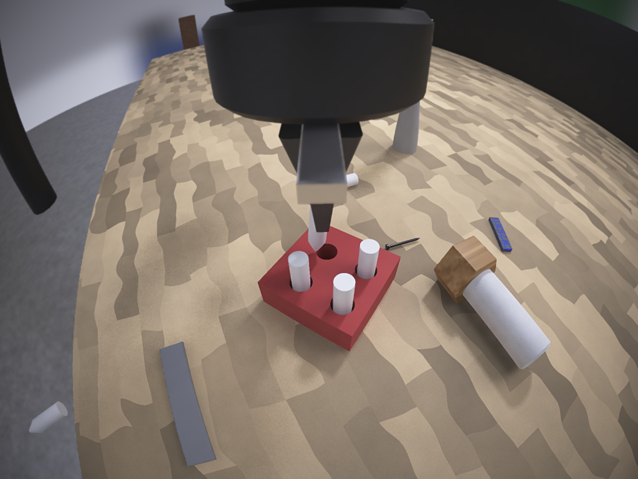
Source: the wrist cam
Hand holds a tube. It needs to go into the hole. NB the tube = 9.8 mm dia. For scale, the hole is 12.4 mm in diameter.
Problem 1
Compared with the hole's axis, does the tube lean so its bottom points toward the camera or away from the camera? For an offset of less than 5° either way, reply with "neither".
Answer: neither
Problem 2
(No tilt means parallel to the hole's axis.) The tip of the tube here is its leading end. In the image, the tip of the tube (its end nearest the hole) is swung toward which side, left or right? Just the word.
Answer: left
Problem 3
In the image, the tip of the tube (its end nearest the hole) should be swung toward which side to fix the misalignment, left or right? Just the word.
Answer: right
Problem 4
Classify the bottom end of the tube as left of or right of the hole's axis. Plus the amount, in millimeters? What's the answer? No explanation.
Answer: left, 6.1 mm
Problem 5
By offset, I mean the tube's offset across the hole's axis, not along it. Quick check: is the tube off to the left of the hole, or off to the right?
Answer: It's off to the left.
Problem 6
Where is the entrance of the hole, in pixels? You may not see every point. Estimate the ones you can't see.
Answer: [326, 251]
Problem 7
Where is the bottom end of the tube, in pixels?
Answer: [315, 249]
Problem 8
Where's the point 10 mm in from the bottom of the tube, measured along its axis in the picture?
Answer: [317, 238]
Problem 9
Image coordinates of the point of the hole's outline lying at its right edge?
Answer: [337, 251]
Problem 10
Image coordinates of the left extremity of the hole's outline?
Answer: [315, 251]
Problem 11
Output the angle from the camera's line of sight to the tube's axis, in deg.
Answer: 39°
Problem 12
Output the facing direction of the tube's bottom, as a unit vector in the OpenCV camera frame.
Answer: [-0.06, 0.66, 0.75]
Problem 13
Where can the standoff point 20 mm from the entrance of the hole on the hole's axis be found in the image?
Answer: [326, 226]
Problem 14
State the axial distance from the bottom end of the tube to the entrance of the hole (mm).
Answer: 2.2 mm
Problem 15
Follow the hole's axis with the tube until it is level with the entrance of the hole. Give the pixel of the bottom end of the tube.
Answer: [316, 252]
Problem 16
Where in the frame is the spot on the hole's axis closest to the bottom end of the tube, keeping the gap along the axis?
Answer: [326, 248]
